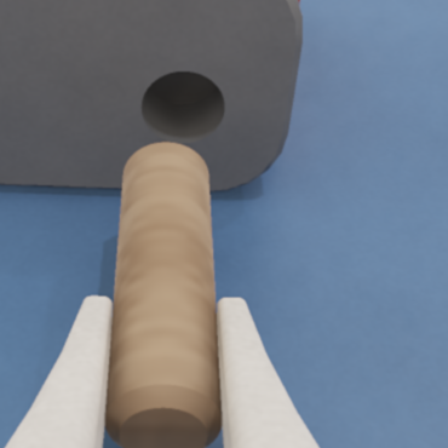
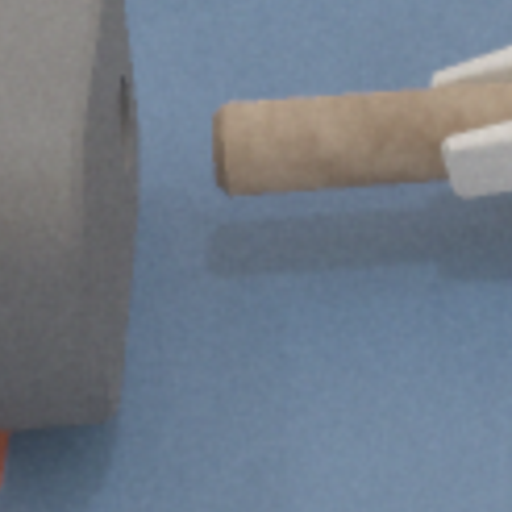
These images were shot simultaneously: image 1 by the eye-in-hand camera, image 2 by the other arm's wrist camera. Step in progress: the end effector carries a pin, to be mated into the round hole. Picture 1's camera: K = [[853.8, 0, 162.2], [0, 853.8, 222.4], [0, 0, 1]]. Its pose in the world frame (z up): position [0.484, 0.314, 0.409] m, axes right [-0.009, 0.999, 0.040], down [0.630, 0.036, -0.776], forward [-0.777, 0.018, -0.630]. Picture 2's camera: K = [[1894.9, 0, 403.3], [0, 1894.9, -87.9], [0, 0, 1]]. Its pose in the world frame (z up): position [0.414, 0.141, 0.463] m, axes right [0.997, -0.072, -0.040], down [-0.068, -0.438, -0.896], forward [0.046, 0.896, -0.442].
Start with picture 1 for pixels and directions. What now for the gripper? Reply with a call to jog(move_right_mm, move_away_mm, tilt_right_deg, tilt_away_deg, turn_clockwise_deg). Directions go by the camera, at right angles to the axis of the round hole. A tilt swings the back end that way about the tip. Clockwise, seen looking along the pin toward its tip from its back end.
jog(2.1, -3.0, 0, 0, 0)
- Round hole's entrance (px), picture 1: [183, 108]
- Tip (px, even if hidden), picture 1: [165, 171]
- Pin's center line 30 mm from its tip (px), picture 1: [164, 361]
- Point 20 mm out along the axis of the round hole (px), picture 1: [184, 206]
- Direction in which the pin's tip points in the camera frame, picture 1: [0.01, -0.63, 0.78]
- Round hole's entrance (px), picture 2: [125, 123]
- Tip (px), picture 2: [214, 150]
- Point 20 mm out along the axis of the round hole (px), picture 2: [309, 110]
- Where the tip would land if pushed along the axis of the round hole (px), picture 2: [127, 157]
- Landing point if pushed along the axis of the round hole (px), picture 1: [166, 128]
